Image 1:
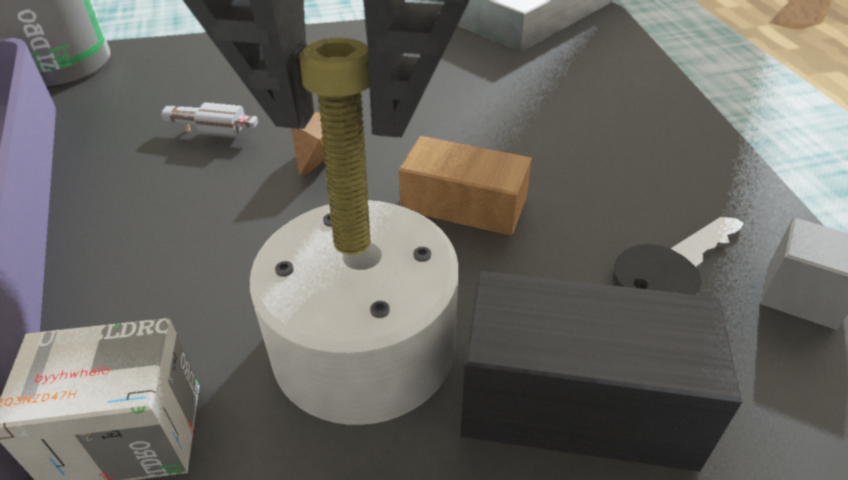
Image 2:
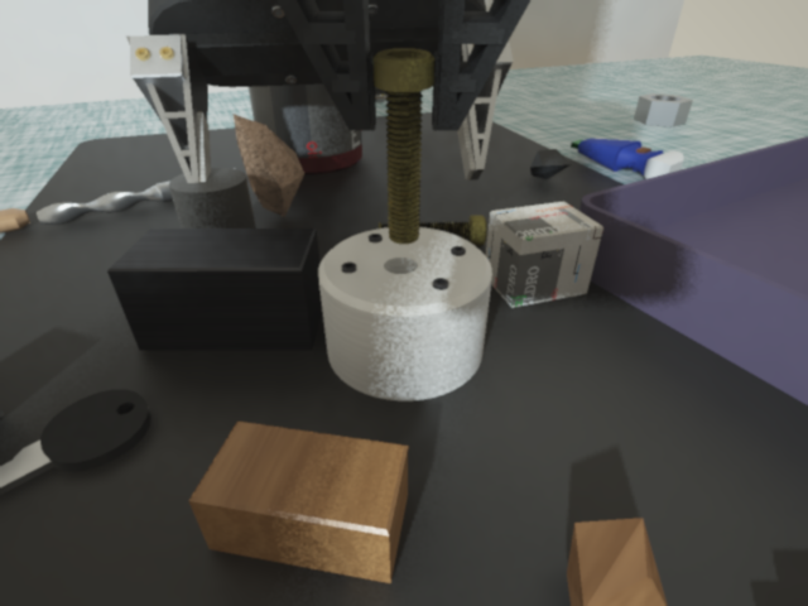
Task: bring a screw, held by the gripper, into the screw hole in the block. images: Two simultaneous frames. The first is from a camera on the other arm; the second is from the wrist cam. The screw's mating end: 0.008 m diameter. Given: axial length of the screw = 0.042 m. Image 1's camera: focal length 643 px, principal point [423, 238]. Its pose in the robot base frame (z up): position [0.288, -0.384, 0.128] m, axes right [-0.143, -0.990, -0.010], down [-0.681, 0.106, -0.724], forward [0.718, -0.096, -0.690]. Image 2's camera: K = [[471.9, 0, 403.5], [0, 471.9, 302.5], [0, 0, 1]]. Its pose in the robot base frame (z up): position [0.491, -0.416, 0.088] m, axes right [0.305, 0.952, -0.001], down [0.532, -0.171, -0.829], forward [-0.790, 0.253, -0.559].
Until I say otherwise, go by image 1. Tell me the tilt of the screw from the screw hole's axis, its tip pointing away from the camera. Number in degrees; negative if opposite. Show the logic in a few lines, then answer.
Tip at [352, 243]
30 mm back along its center line: [341, 114]
If it were straight, that would be at [337, 122]
The difference has a component of 7.9 px away from the camera
At about 3.07 px/mm, that's 7.9 / 3.07 = 2.6 mm
Its tail end leans asin(2.6 / 30) = 5° that way, so its tip points toward the camera
Answer: -5
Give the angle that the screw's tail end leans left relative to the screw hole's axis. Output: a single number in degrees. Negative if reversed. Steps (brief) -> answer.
Tip at [352, 243]
30 mm back along its center line: [341, 114]
If it were straight, that would be at [337, 122]
The difference has a component of 4.6 px right
At about 5.62 px/mm, that's 4.6 / 5.62 = 0.8 mm
Its tail end leans asin(0.8 / 30) = 2° that way, so its tip points left
Answer: -2
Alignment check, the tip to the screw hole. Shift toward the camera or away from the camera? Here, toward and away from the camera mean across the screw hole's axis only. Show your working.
Image 1: tip at [352, 243], screw hole at [362, 255]
Image 2: tip at [404, 236], screw hole at [400, 265]
Let g be the gap along the axis, d the offset away from image 1's camera, and s the offset to the right in image 1
s ≈ -1.8 mm
In image 1 it looks 2.7 mm out along the axis: 0.71 g + 0.7 d + 0.01 s = 2.7
In image 2 it looks 7.3 mm out along the axis: 0.87 g - 0.47 d - 0.15 s = 7.3
Solving: g = 6.6 mm, d = -2.8 mm
Answer: Away
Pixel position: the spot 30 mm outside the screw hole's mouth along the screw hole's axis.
[349, 143]
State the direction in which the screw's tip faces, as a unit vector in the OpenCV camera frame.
[0.00, 0.78, 0.62]
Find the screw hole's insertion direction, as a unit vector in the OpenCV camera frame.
[0.01, 0.72, 0.69]
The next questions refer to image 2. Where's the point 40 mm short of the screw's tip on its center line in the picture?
[404, 65]
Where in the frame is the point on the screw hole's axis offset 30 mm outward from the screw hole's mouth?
[400, 147]
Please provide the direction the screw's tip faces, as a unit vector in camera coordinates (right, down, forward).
[0.00, 0.78, 0.63]
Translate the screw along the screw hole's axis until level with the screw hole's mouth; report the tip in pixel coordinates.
[404, 259]
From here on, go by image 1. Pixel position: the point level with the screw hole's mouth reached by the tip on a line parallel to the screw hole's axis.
[354, 265]
